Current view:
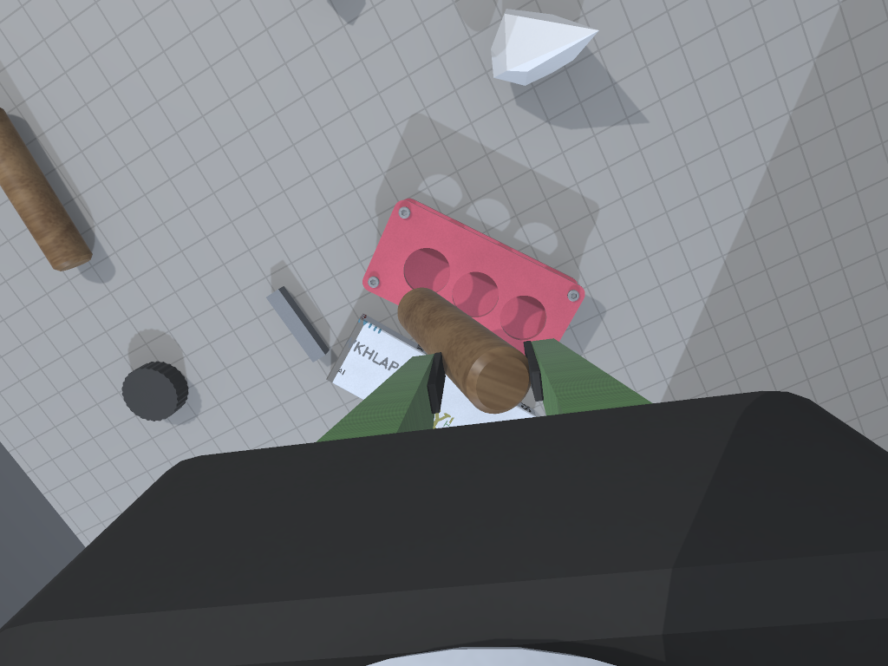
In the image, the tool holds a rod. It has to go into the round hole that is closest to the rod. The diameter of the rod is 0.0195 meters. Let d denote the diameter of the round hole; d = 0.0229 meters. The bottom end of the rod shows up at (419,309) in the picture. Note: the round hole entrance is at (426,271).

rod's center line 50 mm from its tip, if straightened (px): (403,347)
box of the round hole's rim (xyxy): [403, 248, 450, 294]
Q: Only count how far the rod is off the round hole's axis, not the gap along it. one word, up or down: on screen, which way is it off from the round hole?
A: down
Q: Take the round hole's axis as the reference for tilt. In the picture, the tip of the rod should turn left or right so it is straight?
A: right
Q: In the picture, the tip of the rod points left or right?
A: left
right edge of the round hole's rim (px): (450,271)
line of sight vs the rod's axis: 21 deg
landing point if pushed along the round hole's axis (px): (429,287)
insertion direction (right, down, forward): [0.06, -0.28, 0.96]
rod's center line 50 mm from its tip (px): (461,346)
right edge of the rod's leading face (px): (437,308)
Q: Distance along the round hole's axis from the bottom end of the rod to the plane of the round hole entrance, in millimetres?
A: Unclear from nearly end-on: probably 27 to 54 mm. A side view would settle it.
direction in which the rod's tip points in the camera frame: [-0.31, -0.28, 0.91]
